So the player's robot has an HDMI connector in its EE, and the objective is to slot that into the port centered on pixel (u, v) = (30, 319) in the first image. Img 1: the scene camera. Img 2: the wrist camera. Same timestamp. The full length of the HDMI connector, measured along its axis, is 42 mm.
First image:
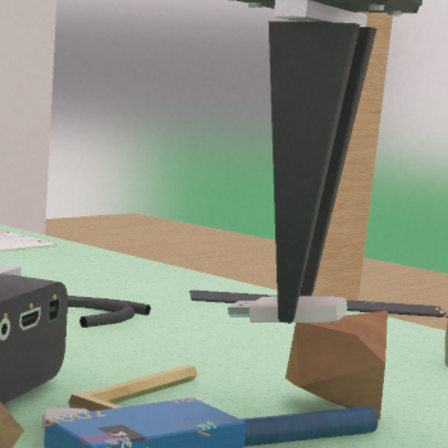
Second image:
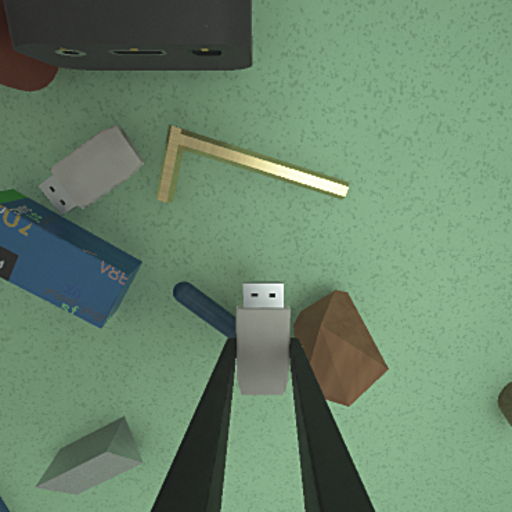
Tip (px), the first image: [233, 309]
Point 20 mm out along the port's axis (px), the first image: [76, 326]
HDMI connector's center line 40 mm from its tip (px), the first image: [337, 309]
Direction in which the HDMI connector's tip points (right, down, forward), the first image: [-0.88, 0.00, 0.48]
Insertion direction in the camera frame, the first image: [-0.88, -0.15, 0.44]
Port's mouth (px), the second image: [139, 52]
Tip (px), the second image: [263, 281]
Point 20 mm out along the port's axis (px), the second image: [146, 126]
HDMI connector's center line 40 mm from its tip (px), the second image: [262, 387]
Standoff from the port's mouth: 69.8 mm
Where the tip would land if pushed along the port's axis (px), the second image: [263, 47]
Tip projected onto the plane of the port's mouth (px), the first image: [72, 285]
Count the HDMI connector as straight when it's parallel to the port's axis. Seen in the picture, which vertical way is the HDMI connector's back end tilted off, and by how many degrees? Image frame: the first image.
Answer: Up, 8°
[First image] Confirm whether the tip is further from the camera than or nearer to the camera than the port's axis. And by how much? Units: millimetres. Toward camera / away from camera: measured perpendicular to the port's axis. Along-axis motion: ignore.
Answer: Further, 34.2 mm
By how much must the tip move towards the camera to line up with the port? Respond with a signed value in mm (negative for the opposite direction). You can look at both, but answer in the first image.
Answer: 34.2
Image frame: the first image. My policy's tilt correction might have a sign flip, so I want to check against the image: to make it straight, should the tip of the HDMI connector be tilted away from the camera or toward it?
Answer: The tip should be tilted toward the camera.
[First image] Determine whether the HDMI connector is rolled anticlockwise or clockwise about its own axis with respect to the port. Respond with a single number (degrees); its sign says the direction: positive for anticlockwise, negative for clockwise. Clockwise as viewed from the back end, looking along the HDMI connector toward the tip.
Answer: 0
